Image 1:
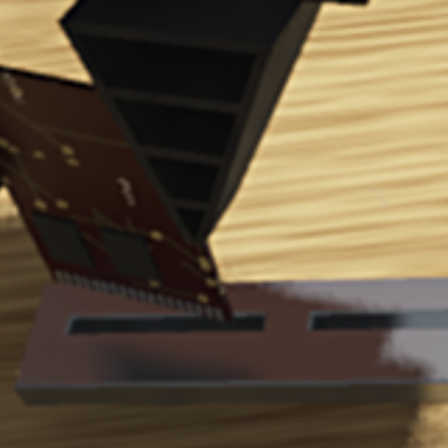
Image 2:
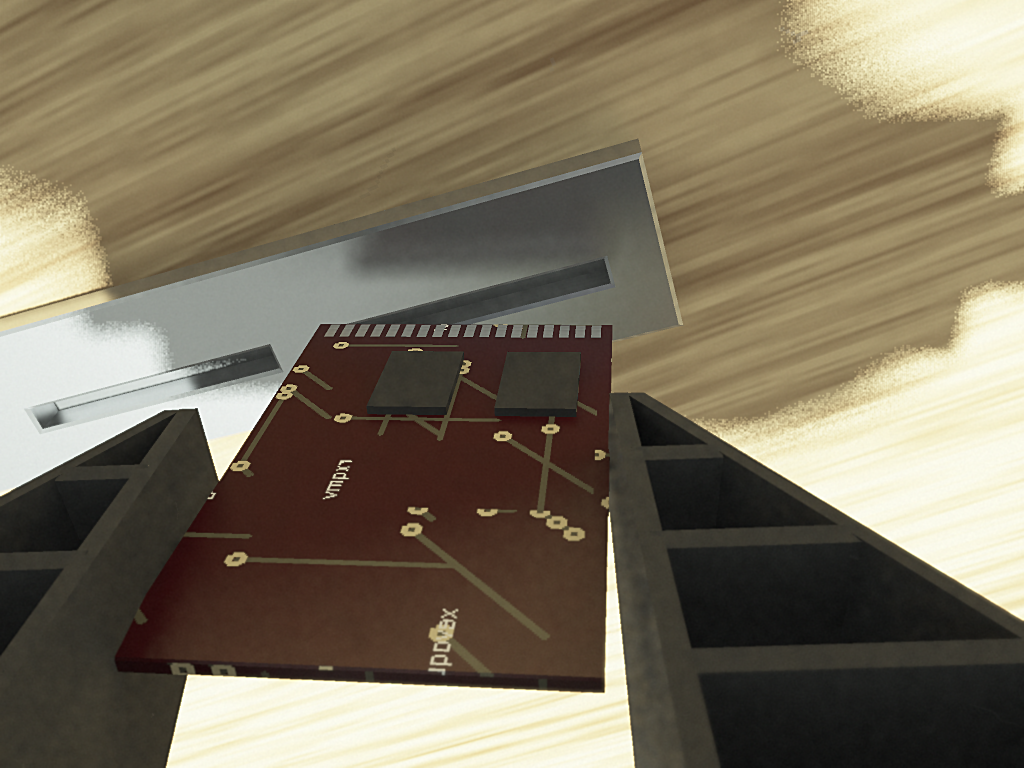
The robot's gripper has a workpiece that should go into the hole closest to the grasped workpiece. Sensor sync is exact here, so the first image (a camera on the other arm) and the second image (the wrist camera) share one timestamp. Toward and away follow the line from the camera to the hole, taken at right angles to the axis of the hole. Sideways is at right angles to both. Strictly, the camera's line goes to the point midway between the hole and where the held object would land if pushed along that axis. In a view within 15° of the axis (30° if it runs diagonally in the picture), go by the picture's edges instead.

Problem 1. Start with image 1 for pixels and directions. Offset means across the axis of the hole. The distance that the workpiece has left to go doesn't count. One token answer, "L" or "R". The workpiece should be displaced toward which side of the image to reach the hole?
R

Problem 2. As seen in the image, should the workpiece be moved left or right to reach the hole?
Right

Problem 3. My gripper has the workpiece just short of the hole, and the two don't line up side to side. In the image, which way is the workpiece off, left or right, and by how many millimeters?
Left, 1.9 mm

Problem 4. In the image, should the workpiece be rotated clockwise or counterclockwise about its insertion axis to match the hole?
counterclockwise

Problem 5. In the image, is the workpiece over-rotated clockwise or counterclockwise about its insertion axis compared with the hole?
clockwise

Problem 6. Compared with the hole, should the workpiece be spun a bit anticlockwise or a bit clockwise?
anticlockwise

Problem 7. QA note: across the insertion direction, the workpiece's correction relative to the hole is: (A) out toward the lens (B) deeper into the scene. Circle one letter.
B

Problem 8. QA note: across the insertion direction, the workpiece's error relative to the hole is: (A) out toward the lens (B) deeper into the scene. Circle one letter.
A

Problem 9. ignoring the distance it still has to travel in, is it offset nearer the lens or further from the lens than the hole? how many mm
nearer the lens, 1.0 mm

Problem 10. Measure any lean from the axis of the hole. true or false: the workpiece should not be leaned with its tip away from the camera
true

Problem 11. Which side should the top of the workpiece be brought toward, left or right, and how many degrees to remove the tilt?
Left, 2°
